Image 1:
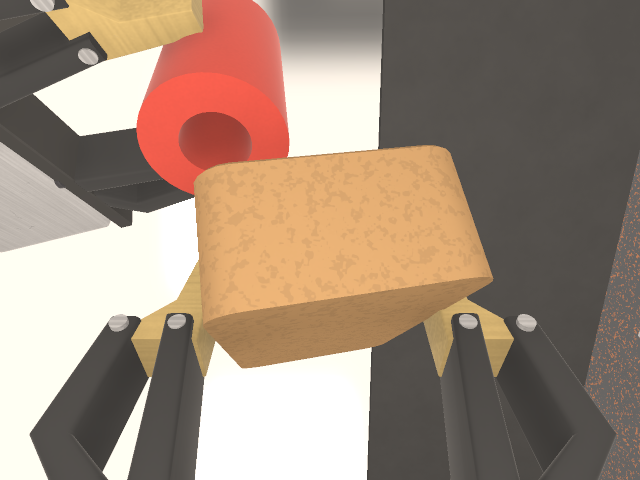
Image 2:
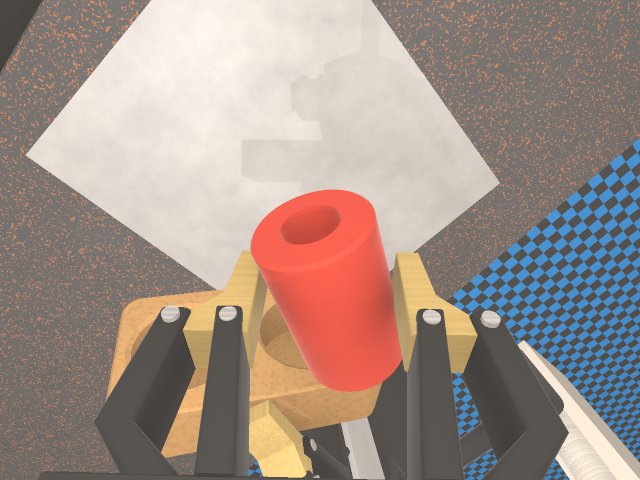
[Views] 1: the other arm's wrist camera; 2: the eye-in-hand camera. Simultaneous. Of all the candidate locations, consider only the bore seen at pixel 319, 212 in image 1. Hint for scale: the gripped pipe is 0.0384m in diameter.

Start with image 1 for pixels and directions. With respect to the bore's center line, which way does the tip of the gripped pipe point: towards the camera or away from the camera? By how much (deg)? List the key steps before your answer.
Tip at (215, 144)
50 mm back along its center line: (225, 59)
If it were straight, that would be at (203, 8)
The difference has a component of 46.0 px away from the camera
At about 2.67 px/mm, that's 46.0 / 2.67 = 17.2 mm
Its back end leans asin(17.2 / 50) = 20° that way, so its tip points towards the camera
Answer: Towards, 20°
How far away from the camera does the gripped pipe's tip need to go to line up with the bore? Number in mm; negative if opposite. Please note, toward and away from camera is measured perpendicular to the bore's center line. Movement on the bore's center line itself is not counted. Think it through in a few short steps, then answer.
Image 1: tip at (215, 144), bore at (319, 212)
Image 2: tip at (354, 345), bore at (306, 325)
Let g be the gap along the axis, d the offset away from image 1's camera, and s the offset to the right in image 1
s ≈ -25.1 mm
In image 1 it looks 22.5 mm out along the axis: 0.91 g - 0.42 d - 0.05 s = 22.5
In image 2 it looks 18.9 mm across the axis (right is positive): -0.97 d - 0.23 s = 18.9
Solving: g = 17.1 mm, d = -13.5 mm
Answer: 13.5
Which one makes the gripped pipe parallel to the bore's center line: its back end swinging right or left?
Left
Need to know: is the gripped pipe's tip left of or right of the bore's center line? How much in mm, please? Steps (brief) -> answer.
Tip at (215, 144), bore at (319, 212)
Gap along the axis ≈ 17.1 mm
Pushed straight in, it lands at (221, 202)
Its miss has a component of 95.4 px left
Scale that way ≈ 3.8 px/mm
Offset = 95.4 / 3.8 = 25.1 mm
Answer: Left, 25.1 mm
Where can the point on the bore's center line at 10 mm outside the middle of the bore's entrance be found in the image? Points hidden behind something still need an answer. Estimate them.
(313, 181)
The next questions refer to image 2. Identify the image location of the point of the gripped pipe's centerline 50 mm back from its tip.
(318, 246)
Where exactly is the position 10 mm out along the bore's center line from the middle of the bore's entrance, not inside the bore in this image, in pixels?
(307, 310)
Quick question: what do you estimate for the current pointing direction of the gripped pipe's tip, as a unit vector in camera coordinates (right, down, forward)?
[0.27, 0.76, 0.59]
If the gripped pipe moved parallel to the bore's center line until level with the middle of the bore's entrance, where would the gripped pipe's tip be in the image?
(348, 371)
